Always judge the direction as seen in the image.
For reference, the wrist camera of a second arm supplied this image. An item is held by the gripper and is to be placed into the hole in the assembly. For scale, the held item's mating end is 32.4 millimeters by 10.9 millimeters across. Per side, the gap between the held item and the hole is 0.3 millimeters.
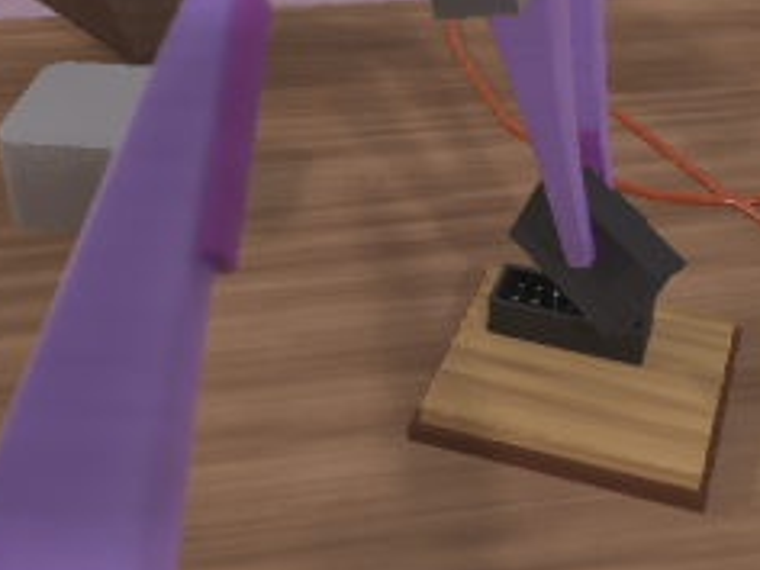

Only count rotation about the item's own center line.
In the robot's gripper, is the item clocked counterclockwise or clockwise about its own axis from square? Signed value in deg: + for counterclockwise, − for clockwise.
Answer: -26.6
